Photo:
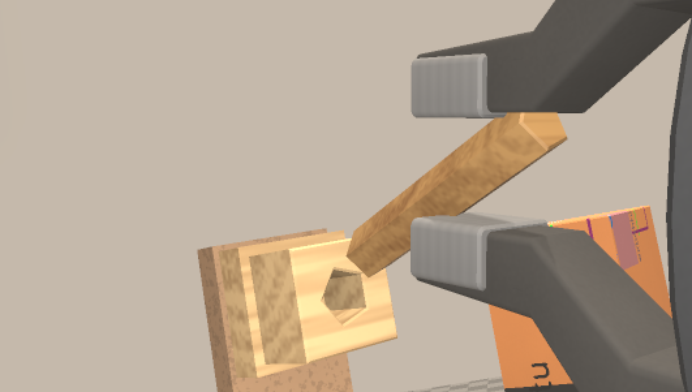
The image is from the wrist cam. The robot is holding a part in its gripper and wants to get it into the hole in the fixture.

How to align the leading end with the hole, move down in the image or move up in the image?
down

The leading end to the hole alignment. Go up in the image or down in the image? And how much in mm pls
down, 7 mm

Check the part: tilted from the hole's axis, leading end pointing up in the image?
no

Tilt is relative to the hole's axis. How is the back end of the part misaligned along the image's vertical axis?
Tilted up

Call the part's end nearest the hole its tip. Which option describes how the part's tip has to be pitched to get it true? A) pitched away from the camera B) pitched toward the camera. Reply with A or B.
B

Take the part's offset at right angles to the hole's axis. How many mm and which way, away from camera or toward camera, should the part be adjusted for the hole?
5 mm toward the camera.

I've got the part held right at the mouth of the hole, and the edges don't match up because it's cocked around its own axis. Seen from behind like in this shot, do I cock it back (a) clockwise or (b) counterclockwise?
b
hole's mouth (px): (346,295)
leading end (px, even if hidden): (366,254)
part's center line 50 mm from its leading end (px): (541,123)
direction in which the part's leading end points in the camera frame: [-0.55, 0.49, 0.68]
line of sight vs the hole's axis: 35.4 degrees
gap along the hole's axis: 1 mm
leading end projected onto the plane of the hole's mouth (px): (362,254)
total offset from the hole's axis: 8 mm
